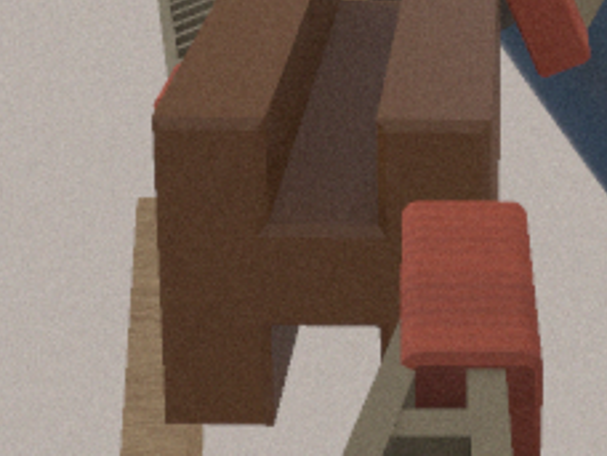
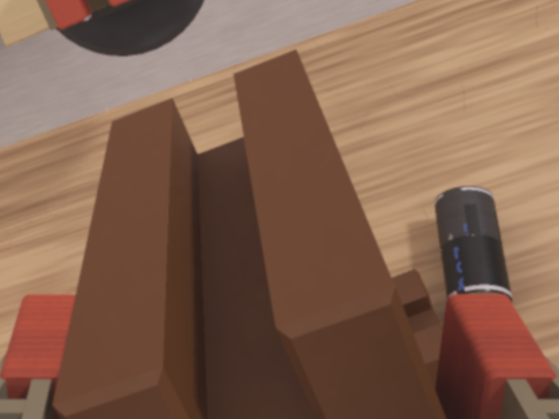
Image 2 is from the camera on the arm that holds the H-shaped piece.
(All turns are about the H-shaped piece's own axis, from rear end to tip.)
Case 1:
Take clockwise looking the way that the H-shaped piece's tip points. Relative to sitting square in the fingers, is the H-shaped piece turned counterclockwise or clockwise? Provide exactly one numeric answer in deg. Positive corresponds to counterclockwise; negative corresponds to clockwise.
22.7

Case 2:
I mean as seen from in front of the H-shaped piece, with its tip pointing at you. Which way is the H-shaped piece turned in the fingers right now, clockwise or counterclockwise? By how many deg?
clockwise, 22.7°

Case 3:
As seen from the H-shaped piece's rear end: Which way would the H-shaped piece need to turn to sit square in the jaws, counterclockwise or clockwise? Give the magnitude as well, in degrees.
clockwise, 22.7°

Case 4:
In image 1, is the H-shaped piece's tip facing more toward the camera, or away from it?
toward

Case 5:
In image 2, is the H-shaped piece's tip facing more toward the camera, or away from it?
away
